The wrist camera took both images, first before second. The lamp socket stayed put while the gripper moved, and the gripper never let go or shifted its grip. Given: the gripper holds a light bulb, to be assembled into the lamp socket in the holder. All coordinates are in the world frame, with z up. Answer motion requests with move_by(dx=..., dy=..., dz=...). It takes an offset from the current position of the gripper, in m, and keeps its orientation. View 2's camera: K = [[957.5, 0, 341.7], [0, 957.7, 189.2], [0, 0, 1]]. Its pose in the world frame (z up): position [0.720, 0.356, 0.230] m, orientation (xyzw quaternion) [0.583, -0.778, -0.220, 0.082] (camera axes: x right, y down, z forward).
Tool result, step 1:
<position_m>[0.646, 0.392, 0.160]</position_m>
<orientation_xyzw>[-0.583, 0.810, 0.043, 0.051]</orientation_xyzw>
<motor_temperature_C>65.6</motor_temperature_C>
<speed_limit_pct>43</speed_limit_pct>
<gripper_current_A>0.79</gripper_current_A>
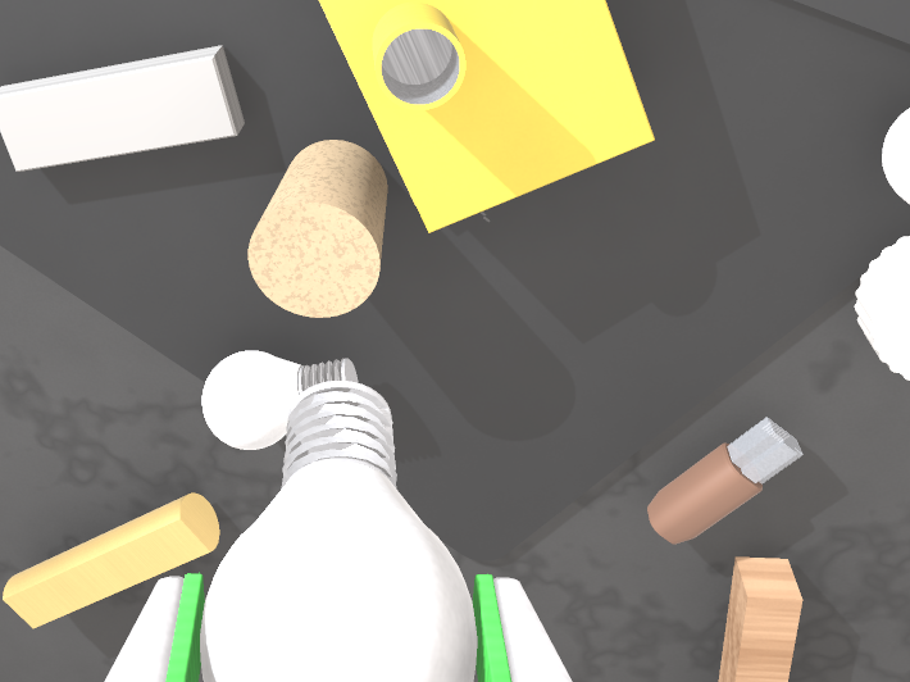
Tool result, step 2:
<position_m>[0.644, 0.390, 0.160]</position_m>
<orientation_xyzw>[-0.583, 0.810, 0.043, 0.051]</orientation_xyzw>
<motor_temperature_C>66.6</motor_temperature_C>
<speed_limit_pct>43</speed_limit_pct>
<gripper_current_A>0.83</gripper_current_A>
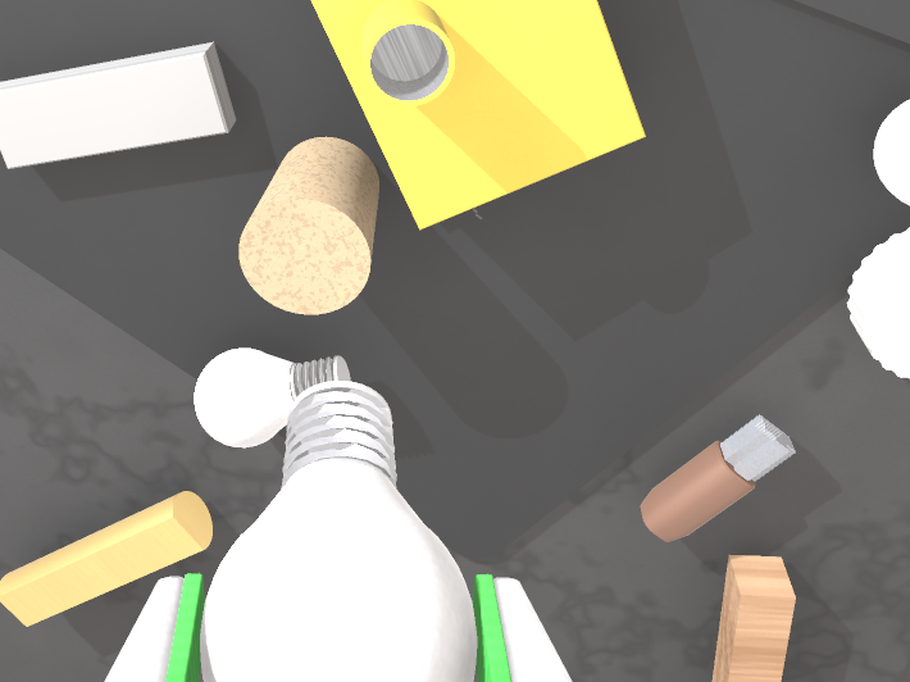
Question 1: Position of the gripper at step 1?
[0.646, 0.392, 0.160]
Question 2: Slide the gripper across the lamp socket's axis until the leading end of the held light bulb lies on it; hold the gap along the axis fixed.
move_by(dx=0.020, dy=-0.021, dz=-0.003)
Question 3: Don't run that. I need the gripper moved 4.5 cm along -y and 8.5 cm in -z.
move_by(dx=0.000, dy=-0.045, dz=-0.085)
